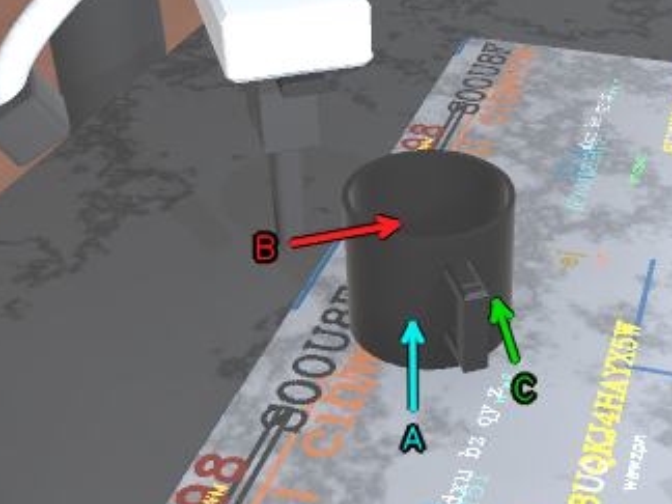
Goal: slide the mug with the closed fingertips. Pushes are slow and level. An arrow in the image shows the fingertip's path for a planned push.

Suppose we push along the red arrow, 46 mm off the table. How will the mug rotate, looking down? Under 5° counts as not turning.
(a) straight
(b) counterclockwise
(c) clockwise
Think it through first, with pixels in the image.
The push goes from (292, 243) to (396, 224).
In the image, it goes mostly right.
The center of mass is at (433, 274). Projected to the push's height, it's at (433, 249).
The push's line passes above the center of mass.
Pushing right, above the center of mass, turns it clockwise.
Answer: c
